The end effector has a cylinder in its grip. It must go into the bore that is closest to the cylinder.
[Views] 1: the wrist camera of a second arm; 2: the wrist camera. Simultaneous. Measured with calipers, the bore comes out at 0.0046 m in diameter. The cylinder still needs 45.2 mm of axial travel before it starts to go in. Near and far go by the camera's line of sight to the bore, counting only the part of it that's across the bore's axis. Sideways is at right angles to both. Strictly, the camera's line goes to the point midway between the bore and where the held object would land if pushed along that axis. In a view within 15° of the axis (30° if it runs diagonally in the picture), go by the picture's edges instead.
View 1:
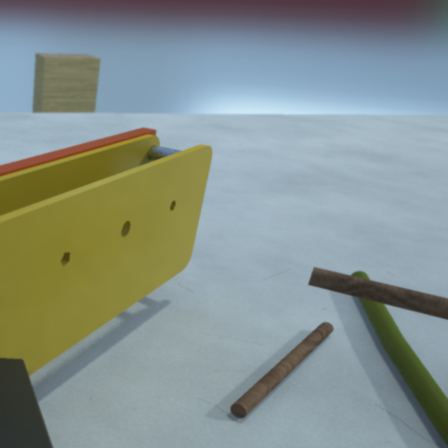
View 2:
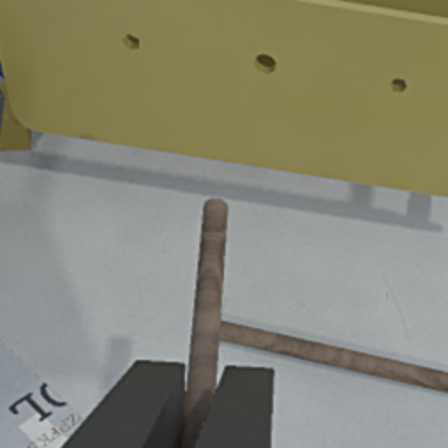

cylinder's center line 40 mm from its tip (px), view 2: (198, 416)
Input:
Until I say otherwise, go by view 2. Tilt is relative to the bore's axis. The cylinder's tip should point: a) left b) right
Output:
b
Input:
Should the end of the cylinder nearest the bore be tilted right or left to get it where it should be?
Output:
right
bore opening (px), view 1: (125, 229)
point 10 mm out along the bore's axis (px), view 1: (160, 239)
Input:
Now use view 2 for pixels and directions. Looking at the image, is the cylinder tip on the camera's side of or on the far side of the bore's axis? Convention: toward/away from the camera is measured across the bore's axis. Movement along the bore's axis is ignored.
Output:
camera's side
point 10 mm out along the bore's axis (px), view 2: (255, 92)
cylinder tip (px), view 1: (310, 275)
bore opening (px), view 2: (265, 64)
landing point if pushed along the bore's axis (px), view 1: (127, 221)
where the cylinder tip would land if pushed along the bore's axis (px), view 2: (266, 55)
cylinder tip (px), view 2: (215, 207)
